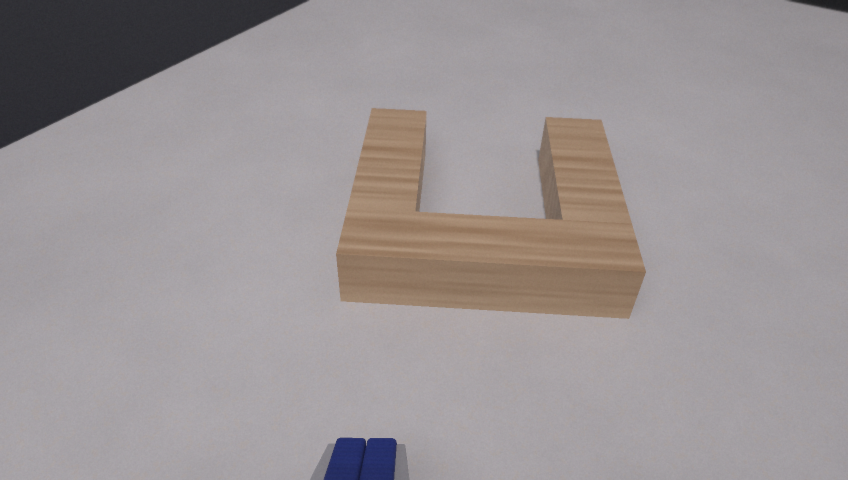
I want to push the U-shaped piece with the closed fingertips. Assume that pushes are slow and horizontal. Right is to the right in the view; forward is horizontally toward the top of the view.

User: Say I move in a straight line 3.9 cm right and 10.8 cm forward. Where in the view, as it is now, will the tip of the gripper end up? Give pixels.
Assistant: (495, 189)

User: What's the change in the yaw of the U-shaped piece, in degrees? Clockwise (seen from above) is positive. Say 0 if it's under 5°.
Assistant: 0

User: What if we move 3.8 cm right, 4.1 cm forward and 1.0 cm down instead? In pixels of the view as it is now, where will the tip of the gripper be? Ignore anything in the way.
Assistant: (510, 355)

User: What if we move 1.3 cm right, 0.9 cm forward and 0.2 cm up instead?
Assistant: (422, 433)
